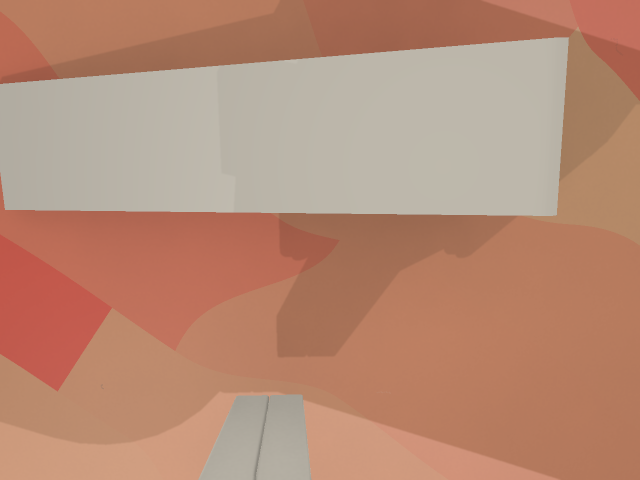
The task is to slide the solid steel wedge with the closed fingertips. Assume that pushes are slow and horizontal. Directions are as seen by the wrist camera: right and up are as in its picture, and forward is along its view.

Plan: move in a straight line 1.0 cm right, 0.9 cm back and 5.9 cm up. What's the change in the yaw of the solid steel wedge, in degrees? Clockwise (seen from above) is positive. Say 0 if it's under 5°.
0

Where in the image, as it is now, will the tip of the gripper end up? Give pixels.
(315, 154)
